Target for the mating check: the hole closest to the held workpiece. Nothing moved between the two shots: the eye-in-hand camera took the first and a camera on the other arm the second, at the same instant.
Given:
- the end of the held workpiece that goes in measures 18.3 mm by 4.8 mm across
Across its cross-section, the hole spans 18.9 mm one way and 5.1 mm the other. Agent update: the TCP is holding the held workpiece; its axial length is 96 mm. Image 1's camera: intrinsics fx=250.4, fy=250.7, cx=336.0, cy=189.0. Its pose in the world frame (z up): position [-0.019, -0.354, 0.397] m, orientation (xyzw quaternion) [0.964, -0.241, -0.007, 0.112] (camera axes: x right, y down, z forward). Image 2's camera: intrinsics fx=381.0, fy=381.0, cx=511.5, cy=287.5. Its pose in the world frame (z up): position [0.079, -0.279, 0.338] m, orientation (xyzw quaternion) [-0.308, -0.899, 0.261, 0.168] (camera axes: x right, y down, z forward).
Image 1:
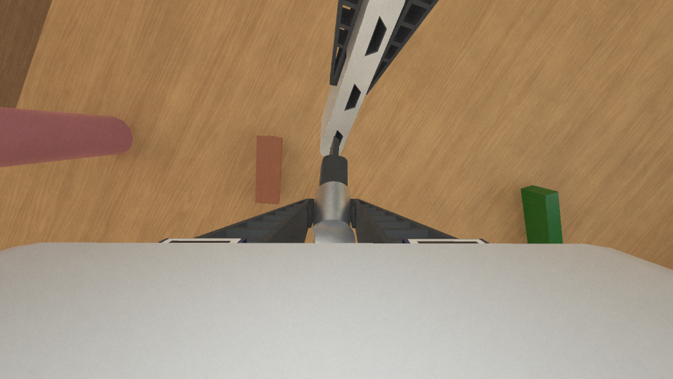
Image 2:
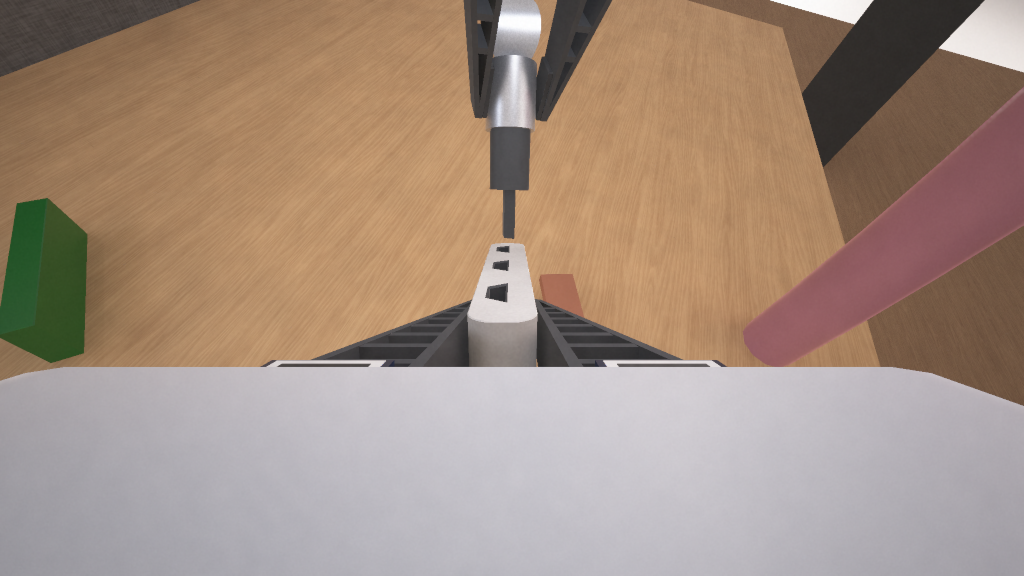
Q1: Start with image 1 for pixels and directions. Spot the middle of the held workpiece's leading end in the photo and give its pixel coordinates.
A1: (334, 144)

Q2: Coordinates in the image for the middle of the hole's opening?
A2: (337, 141)

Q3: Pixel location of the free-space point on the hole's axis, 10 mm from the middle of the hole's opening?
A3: (337, 149)

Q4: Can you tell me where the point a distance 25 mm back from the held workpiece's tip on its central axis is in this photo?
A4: (333, 168)

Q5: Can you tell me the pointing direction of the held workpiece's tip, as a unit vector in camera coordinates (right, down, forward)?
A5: [0.02, -0.79, 0.61]

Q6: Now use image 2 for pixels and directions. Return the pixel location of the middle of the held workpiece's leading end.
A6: (507, 236)

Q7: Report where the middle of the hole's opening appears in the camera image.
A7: (502, 249)

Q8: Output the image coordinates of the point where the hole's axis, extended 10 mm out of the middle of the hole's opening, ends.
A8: (502, 228)

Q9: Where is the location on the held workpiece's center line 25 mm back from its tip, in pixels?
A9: (508, 183)

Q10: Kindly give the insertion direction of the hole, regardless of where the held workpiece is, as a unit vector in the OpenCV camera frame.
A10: [0.00, 0.96, 0.26]

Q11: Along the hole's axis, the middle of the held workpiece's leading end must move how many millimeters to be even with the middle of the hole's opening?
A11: 6.5 mm

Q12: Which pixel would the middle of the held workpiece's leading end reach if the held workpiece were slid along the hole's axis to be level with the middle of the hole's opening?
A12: (508, 249)

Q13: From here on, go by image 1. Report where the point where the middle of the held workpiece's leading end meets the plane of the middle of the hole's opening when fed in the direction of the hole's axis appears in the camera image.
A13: (334, 138)

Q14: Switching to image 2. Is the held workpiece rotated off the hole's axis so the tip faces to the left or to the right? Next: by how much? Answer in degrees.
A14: left, 1 degree

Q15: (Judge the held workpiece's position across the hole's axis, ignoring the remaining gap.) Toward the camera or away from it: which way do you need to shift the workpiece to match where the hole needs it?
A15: Away

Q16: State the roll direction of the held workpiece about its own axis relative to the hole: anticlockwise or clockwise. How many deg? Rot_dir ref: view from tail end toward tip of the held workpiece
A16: anticlockwise, 5 degrees

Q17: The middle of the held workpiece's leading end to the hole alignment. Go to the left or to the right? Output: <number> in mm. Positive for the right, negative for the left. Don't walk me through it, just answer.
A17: -2.5

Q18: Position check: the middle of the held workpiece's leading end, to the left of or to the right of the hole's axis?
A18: right

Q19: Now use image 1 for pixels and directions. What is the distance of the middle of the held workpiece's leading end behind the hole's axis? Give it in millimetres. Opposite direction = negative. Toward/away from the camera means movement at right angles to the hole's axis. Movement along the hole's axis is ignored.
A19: -2.2
